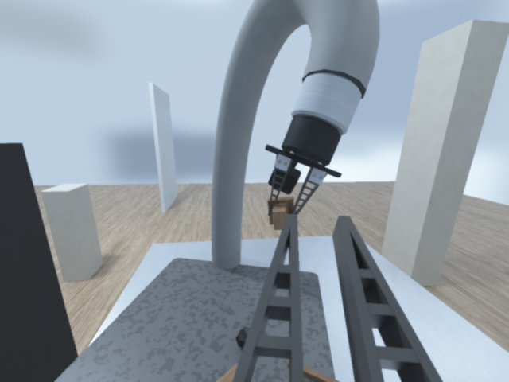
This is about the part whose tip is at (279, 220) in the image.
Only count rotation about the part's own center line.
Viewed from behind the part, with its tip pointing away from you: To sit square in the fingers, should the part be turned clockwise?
no
